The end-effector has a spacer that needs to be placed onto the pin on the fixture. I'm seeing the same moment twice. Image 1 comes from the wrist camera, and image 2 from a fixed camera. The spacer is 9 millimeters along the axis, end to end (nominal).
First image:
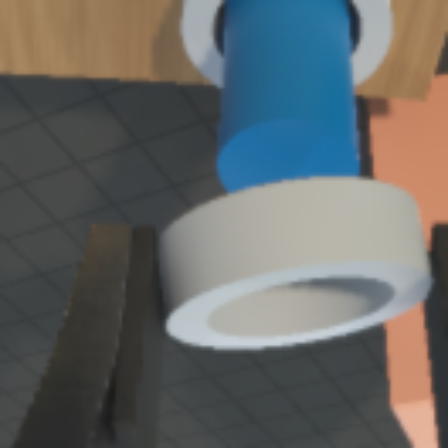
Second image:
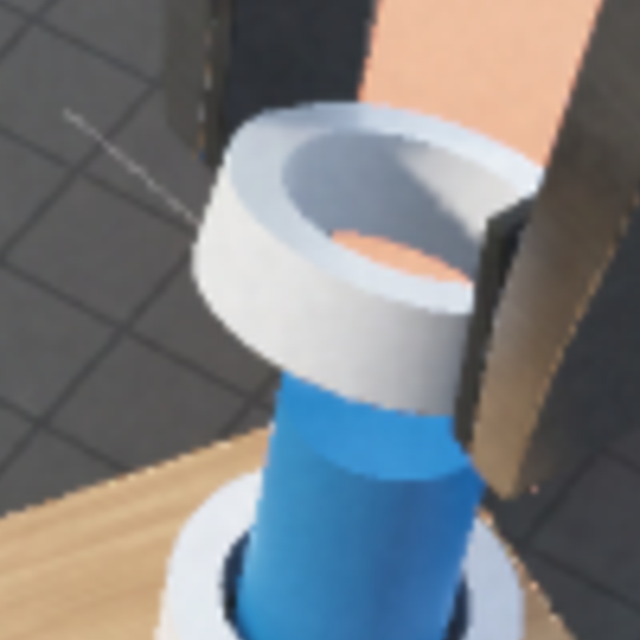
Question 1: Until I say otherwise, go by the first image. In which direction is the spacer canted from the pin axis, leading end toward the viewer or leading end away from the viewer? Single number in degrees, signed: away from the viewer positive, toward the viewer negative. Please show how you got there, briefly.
If it were straight, the spacer would be seen about 52° from end-on
It's seen about 70° from end-on
Its back end leans 70 - 52 = 18° away from the viewer, so its leading end points toward the viewer
Answer: -18
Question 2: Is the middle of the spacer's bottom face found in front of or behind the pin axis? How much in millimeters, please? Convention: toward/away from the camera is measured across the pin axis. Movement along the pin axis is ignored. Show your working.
The first image: leading end at (287, 231), pin at (288, 168)
The second image: leading end at (379, 307), pin at (392, 395)
Let g be the gap along the axis, d the offset away from the first image's camera, and s the offset to the right in the first image
s ≈ -0.2 mm
In the first image it looks 7.0 mm out along the axis: 0.75 g + 0.67 d = 7.0
In the second image it looks -2.4 mm across the axis (right is positive): 0.69 d - 0.72 s = -2.4
Solving: g = 12.6 mm, d = -3.7 mm
Answer: 3.7 mm in front
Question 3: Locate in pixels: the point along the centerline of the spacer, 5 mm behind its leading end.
(295, 273)
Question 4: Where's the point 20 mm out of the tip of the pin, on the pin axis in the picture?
(290, 304)
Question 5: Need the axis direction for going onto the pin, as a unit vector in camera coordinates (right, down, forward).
[0.00, -0.82, 0.58]
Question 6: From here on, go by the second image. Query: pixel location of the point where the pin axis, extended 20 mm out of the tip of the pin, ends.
(432, 223)
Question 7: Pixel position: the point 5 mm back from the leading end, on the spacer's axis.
(398, 252)
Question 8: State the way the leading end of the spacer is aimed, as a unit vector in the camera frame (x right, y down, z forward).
[-0.21, 0.77, 0.60]
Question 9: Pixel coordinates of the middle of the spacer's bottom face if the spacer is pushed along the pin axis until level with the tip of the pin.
(355, 414)
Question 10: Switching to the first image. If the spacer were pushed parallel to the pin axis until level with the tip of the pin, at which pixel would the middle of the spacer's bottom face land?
(287, 148)
